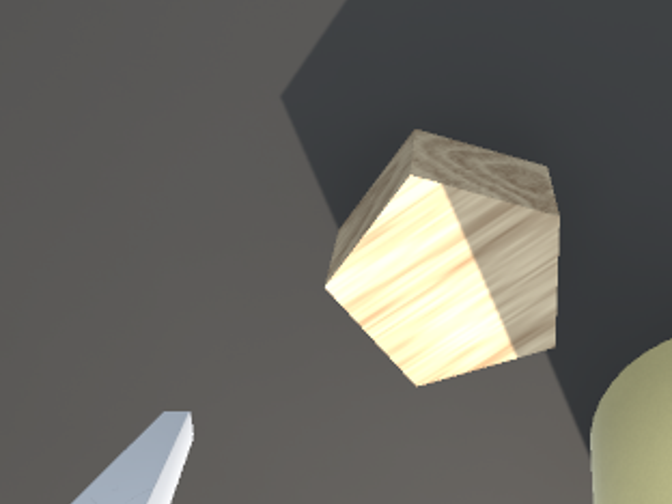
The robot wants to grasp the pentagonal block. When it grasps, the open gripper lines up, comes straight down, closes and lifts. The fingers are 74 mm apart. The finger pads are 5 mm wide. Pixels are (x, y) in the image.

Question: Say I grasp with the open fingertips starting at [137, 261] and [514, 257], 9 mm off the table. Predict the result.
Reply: A finger hits the pentagonal block on the way in.
